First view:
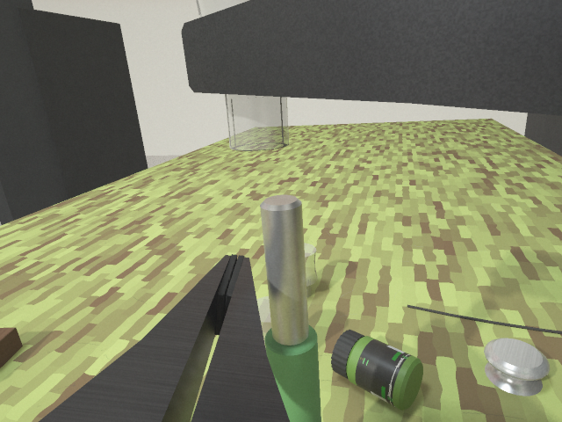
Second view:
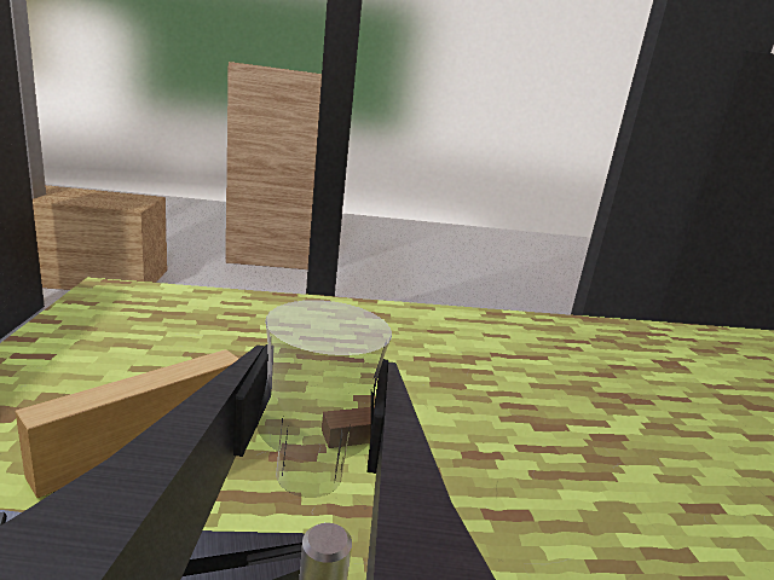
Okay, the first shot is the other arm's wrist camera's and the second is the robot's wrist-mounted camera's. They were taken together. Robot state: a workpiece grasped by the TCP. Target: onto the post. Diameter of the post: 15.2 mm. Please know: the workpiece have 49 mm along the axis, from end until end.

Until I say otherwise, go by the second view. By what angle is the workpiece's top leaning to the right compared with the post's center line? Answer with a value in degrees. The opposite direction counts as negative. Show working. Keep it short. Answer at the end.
Lower end at [309, 474]
30 mm back along its center line: [321, 387]
If it were straight, that would be at [316, 386]
The difference has a component of 4.6 px to the right
At about 3.64 px/mm, that's 4.6 / 3.64 = 1.3 mm
Its top leans asin(1.3 / 30) = 2° that way, so its lower end points to the left
Answer: 2
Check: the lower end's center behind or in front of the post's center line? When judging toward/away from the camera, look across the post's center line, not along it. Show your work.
The second view: lower end at [309, 474], post at [327, 537]
The first view: lower end at [259, 146], post at [280, 199]
Let g be the gap along the axis, d the offset away from the second view's camera, and s the offset to the right in the second view
s ≈ -7.4 mm
In the second view it looks 16.4 mm out along the axis: 0.7 g + 0.72 d + 0.02 s = 16.4
In the first view it looks -5.5 mm across the axis (right is positive): -0.93 d + 0.36 s = -5.5
Solving: g = 20.5 mm, d = 3.0 mm
Answer: behind
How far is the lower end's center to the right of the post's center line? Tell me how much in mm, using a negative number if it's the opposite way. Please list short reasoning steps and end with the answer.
Lower end at [309, 474], post at [327, 537]
Gap along the axis ≈ 20.6 mm
Pushed straight on, it lands at [304, 528]
Its miss has a component of 24.0 px to the left
Scale that way ≈ 3.27 px/mm
Offset = 24.0 / 3.27 = 7.3 mm
Answer: -7.3
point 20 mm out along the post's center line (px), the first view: [276, 144]
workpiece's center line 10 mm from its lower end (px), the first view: [257, 115]
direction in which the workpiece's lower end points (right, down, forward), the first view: [0.06, 0.95, 0.29]
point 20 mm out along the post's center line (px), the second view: [333, 485]
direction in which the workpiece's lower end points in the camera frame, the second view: [-0.16, 0.93, 0.34]
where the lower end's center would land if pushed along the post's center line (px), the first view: [265, 206]
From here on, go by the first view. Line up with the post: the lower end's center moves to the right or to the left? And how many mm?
5.6 mm right
